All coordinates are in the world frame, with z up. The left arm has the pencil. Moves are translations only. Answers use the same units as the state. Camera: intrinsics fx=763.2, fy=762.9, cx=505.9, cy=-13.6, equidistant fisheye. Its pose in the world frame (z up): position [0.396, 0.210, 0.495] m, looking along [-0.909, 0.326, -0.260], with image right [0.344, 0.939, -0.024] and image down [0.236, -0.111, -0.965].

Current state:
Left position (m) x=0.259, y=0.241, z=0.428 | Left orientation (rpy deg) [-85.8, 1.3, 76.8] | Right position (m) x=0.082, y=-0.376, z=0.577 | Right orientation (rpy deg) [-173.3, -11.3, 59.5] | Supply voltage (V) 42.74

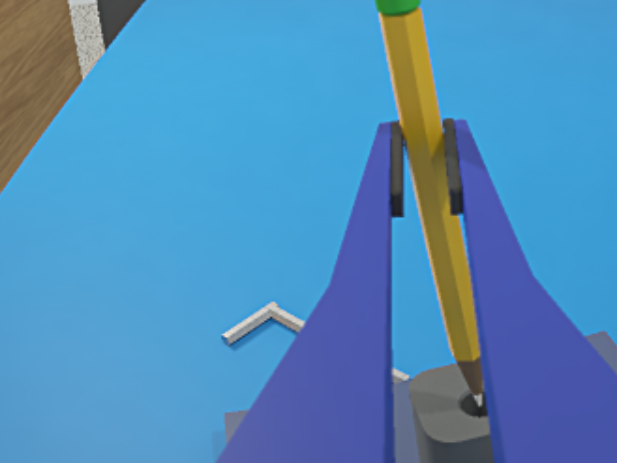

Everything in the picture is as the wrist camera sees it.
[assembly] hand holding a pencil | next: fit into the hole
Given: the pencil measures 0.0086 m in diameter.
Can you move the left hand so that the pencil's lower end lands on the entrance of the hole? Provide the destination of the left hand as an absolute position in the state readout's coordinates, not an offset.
x=0.258, y=0.241, z=0.428
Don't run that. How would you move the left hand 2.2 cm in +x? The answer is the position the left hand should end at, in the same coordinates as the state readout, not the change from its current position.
x=0.281, y=0.241, z=0.428
